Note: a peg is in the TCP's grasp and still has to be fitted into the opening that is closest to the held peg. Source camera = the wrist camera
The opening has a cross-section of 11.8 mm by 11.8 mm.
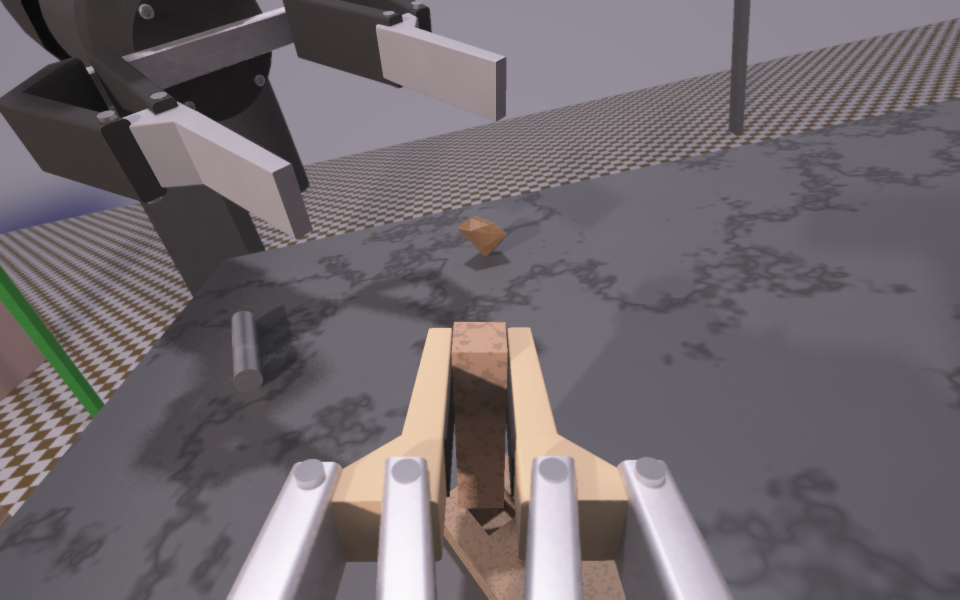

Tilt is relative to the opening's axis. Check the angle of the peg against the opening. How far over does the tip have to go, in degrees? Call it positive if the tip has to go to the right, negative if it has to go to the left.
+10.6°
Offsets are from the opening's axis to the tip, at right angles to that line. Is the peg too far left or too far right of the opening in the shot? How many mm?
Left, 2.1 mm
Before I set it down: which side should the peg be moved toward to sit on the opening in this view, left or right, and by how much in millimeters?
Right, 2.1 millimeters
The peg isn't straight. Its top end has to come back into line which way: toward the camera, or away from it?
away
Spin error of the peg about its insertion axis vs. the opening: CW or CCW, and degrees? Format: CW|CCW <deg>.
CW 33.4
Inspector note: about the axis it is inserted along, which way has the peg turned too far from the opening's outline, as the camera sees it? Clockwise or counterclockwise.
clockwise
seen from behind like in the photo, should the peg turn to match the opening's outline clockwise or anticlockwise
anticlockwise
